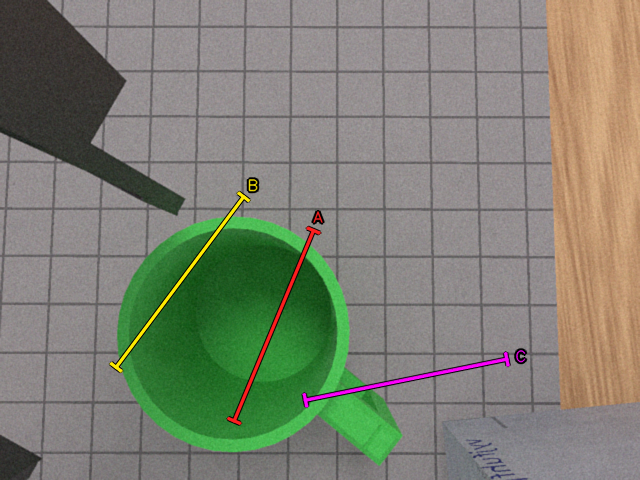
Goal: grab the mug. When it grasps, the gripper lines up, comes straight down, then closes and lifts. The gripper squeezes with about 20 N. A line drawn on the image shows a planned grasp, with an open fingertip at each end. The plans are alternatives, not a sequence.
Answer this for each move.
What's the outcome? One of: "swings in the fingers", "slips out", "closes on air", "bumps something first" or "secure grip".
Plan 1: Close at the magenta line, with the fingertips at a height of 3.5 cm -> bumps something first
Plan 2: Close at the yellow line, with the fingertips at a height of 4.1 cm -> slips out
